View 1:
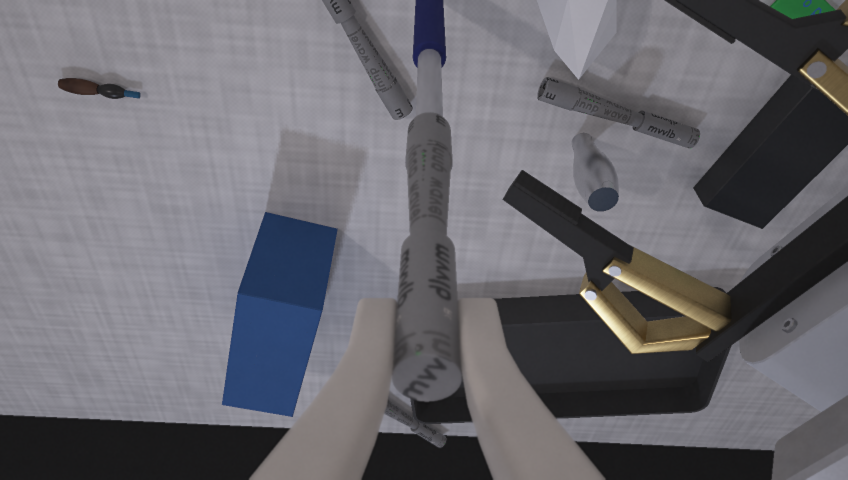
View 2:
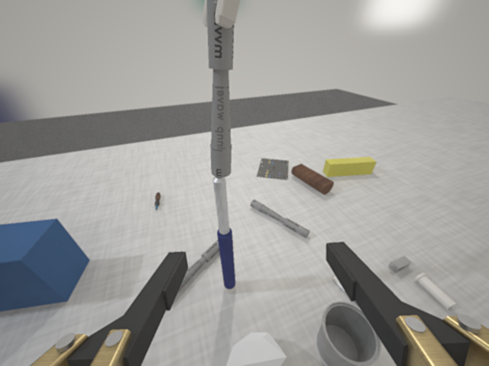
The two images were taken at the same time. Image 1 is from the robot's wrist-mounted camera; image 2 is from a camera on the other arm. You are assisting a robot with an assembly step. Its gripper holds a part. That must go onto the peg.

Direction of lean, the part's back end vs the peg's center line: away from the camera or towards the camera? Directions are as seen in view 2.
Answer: away
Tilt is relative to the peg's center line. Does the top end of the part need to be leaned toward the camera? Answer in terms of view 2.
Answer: Yes
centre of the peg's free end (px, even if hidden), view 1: (429, 132)
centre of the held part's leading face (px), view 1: (429, 132)
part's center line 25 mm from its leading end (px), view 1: (428, 173)
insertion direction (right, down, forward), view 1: [0.00, -0.65, 0.76]
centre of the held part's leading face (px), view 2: (221, 172)
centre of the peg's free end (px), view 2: (218, 176)
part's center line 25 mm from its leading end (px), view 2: (221, 135)
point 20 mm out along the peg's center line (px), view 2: (216, 149)
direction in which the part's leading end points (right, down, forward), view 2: [-0.06, 0.84, 0.54]
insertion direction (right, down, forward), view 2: [0.01, 0.82, 0.57]
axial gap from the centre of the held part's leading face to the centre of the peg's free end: 3 mm
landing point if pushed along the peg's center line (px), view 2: (221, 175)
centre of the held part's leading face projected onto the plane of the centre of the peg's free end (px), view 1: (429, 127)
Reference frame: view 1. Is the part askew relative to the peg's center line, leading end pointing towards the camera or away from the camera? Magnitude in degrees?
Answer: 5 deg away
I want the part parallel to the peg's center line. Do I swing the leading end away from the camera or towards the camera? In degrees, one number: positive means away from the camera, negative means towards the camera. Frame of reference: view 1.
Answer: -5
